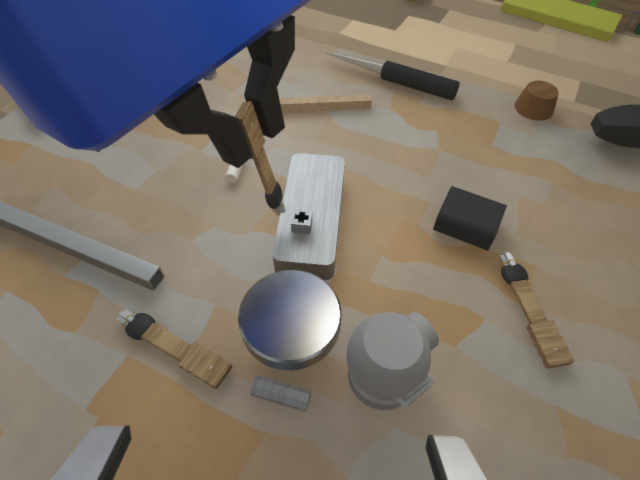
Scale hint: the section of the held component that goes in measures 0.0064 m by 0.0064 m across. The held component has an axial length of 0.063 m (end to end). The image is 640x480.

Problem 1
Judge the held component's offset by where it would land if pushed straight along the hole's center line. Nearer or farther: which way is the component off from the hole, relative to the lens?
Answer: Farther
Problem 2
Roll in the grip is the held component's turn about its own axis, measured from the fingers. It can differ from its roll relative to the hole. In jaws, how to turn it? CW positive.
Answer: +25°
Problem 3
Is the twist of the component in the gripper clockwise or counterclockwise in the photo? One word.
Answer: counterclockwise
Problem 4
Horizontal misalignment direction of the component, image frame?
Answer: left
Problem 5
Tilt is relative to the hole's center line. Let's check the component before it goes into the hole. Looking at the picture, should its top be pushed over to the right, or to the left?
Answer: Right
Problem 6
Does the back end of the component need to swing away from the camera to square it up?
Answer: No
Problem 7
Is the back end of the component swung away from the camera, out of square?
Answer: Yes
